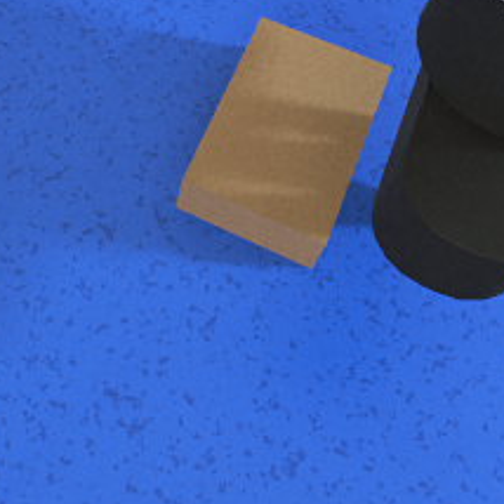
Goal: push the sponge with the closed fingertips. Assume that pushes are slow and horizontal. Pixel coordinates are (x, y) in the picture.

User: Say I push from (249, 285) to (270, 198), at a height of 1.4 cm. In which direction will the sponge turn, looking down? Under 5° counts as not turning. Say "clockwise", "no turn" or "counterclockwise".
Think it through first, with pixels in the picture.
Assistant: In the picture, it goes mostly up.
The center of mass is at (284, 136).
The push's line passes through the center of mass.
Pushing up, through the center of mass, slides it with almost no turn.
Answer: no turn
